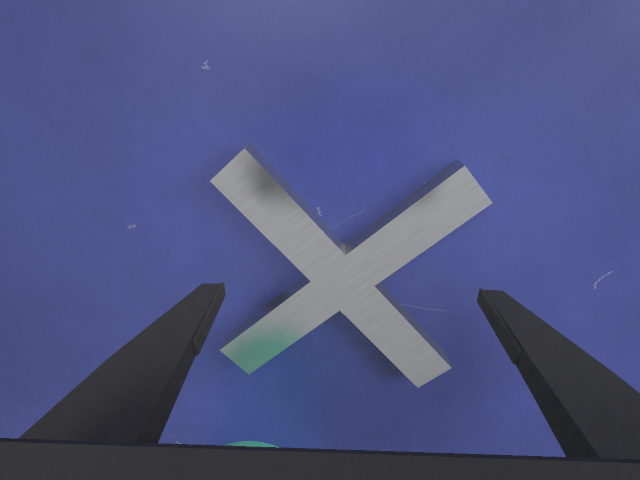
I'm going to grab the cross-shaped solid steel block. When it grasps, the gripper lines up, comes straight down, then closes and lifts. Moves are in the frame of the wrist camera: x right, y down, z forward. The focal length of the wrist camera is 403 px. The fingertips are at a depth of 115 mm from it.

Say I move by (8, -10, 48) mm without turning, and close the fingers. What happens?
It's held firmly, and lifts cleanly.

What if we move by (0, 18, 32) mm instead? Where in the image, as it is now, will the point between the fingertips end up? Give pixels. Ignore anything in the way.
(343, 329)

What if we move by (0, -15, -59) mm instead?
(383, 238)

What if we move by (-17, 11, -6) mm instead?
(289, 335)

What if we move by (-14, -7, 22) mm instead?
(304, 264)

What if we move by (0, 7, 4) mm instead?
(349, 312)

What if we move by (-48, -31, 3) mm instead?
(187, 184)
